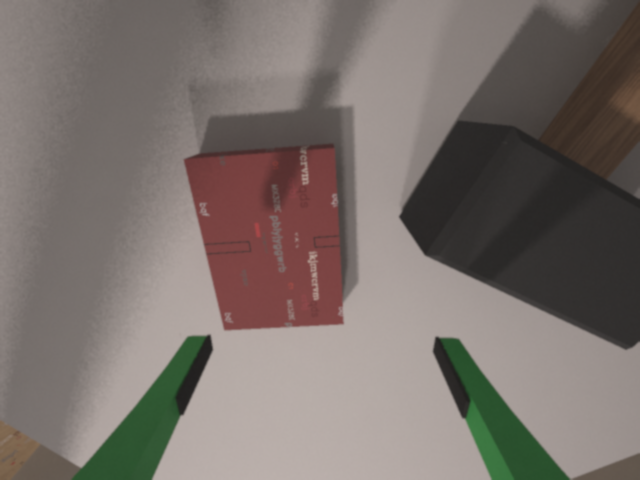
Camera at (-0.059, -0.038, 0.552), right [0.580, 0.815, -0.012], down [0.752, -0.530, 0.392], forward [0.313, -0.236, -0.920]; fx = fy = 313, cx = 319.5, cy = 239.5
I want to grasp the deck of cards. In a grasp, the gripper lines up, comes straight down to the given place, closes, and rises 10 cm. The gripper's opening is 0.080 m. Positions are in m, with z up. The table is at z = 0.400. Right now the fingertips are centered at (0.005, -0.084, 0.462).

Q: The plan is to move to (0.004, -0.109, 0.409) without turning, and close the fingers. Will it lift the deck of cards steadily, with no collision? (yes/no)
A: yes

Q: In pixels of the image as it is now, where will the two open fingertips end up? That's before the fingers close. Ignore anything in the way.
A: (209, 293) and (358, 294)

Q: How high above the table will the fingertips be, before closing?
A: 0.009 m
